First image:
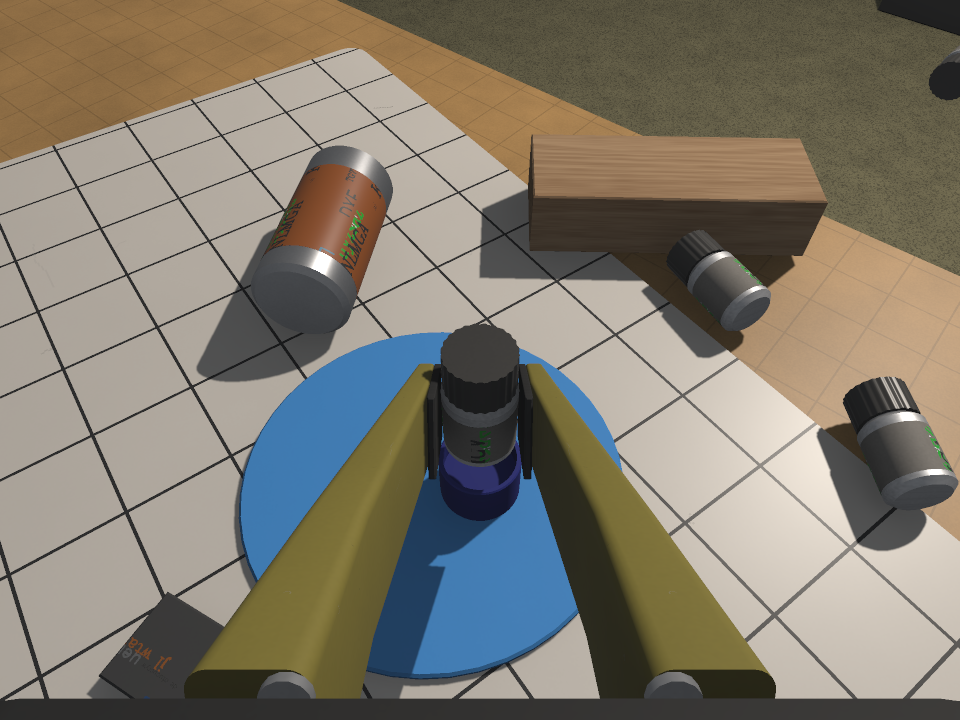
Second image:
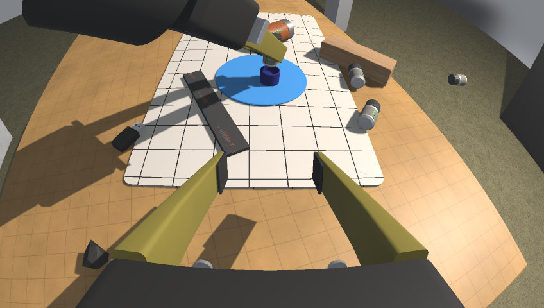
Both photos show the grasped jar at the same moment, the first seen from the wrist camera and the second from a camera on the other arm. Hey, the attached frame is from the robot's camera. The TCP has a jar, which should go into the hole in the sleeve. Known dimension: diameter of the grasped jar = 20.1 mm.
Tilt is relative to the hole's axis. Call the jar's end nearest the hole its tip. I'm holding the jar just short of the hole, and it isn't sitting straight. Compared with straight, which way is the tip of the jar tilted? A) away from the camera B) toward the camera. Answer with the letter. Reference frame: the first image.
B

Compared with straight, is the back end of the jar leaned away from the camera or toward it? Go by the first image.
Away from the camera
